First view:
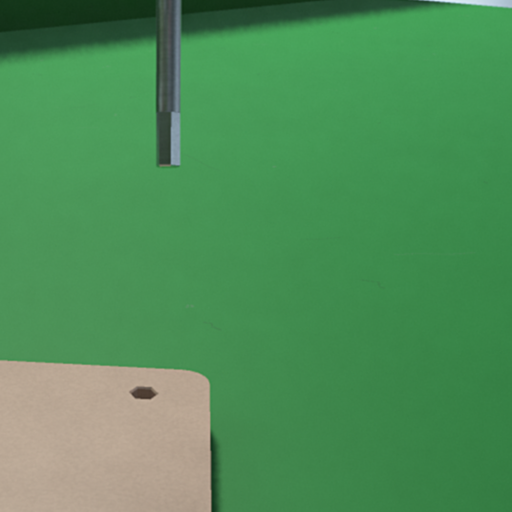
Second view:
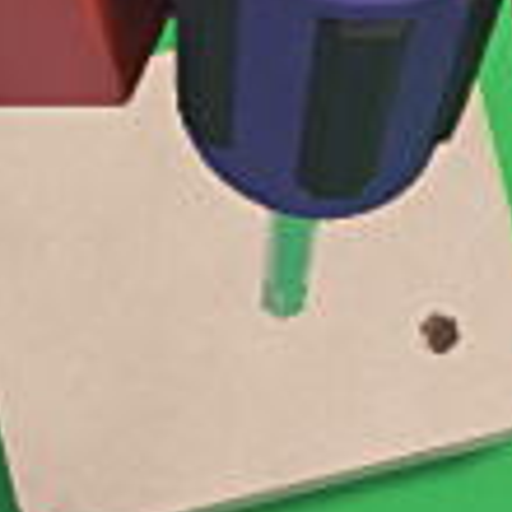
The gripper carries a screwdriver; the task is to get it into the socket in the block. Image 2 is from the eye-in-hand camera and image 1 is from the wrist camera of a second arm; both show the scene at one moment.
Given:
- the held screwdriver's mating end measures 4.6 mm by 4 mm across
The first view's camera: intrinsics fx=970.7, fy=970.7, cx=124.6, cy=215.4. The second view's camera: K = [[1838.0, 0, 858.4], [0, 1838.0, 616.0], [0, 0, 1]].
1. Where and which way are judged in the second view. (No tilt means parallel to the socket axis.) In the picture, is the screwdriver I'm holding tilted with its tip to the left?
Yes
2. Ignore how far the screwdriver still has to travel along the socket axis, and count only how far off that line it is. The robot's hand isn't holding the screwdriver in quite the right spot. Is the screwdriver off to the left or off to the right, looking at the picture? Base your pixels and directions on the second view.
It's off to the left.
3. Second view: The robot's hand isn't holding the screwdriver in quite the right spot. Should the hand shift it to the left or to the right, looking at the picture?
It should shift it to the right.
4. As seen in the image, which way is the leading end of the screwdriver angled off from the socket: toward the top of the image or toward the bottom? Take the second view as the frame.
bottom
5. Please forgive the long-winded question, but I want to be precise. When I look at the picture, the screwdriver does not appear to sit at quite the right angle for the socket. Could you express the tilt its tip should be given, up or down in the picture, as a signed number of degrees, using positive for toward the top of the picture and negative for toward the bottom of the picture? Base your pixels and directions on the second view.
+7°
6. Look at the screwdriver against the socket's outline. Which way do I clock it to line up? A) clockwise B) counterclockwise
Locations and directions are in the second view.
B
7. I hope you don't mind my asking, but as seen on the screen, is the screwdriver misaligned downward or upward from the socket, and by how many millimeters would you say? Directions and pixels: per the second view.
Downward, 4.7 mm
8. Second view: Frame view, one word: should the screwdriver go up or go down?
up
